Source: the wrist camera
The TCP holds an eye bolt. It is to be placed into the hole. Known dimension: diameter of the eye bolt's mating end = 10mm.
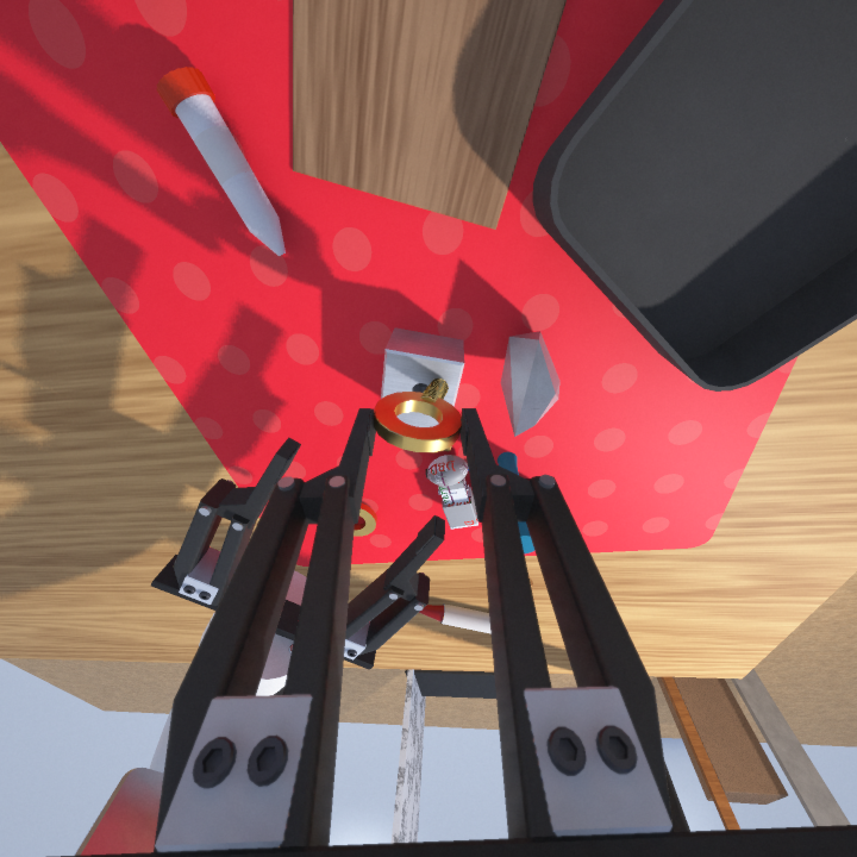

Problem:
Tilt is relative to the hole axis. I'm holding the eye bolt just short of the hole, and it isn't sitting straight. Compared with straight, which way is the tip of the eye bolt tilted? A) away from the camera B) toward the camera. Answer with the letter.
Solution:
A

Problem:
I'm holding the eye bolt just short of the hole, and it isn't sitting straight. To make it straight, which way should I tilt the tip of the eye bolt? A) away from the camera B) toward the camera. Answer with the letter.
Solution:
B

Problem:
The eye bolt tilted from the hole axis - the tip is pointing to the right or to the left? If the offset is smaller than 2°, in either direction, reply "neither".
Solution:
right

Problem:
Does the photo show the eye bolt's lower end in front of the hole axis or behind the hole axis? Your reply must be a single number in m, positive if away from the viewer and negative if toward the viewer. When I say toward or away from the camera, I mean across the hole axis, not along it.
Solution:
-0.0051

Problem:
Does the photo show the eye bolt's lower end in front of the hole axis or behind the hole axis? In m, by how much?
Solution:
in front, 0.0051 m
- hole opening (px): x=421, y=392
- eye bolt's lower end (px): x=439, y=386
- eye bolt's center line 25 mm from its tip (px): x=424, y=409
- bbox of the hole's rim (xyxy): [411, 383, 431, 400]
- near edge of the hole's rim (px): x=422, y=383
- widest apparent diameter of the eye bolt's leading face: 19 px
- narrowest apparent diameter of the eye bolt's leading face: 17 px
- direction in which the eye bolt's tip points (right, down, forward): [0.29, -0.51, 0.81]
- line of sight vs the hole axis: 29°
